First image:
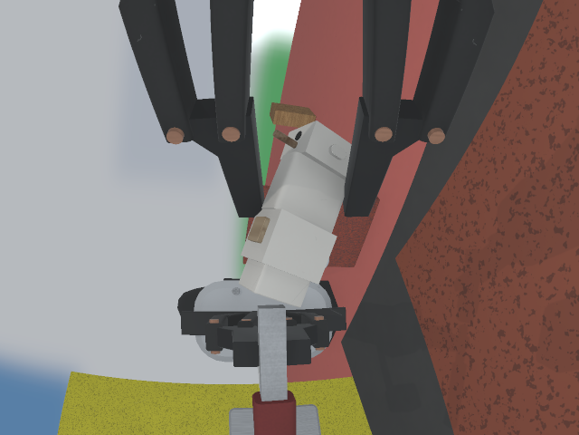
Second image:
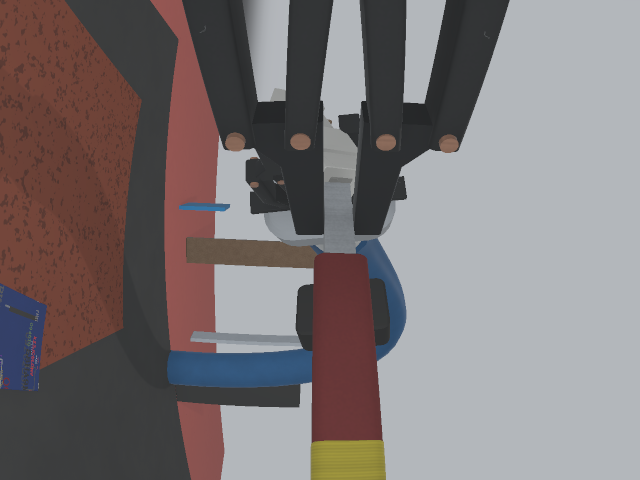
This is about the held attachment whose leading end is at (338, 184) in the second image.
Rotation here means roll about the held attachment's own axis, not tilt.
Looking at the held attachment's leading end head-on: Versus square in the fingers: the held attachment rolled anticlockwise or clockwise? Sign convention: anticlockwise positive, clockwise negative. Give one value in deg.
-32
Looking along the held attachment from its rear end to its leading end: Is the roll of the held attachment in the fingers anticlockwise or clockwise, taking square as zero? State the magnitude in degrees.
32° anticlockwise
